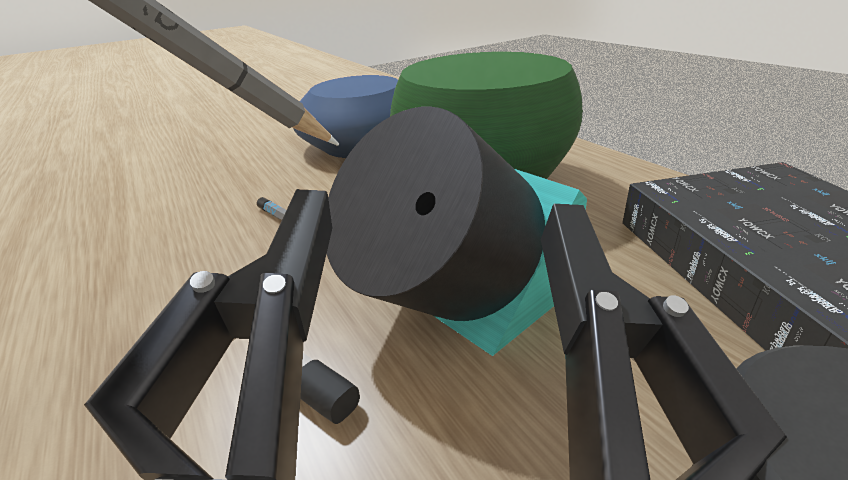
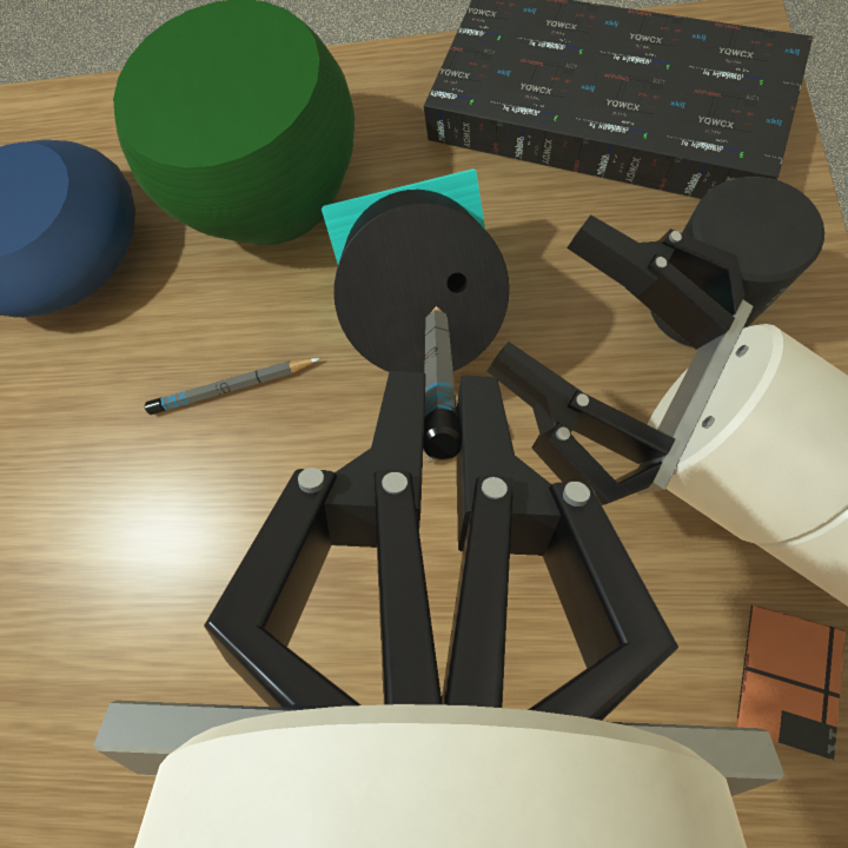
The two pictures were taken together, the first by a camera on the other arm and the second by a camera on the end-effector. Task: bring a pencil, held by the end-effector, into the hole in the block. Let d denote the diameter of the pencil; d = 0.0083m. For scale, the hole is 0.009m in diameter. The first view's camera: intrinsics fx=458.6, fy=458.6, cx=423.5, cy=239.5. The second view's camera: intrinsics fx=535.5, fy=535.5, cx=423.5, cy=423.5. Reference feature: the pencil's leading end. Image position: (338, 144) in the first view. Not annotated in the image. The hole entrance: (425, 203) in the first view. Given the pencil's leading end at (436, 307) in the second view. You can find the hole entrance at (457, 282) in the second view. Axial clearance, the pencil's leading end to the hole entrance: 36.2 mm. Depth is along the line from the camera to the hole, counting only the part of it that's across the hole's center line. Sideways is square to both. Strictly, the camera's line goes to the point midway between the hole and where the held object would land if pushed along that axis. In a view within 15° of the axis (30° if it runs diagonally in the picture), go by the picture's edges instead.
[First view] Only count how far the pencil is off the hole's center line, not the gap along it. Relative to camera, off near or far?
Far

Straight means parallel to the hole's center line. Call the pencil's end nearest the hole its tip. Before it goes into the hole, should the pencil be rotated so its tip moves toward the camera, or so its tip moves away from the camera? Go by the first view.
It should be rotated so its tip moves away from the camera.

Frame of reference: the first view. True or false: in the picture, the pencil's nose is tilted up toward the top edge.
False

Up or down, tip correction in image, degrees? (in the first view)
Up 1.8°
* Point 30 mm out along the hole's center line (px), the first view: (369, 169)
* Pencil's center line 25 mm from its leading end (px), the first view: (271, 99)
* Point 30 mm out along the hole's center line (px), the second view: (466, 302)
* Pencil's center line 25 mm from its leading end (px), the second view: (437, 328)
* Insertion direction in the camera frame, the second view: [-0.06, -0.49, 0.87]
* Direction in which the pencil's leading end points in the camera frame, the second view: [0.01, -0.47, 0.88]
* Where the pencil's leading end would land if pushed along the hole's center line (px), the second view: (429, 283)
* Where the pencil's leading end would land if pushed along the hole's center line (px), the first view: (407, 187)
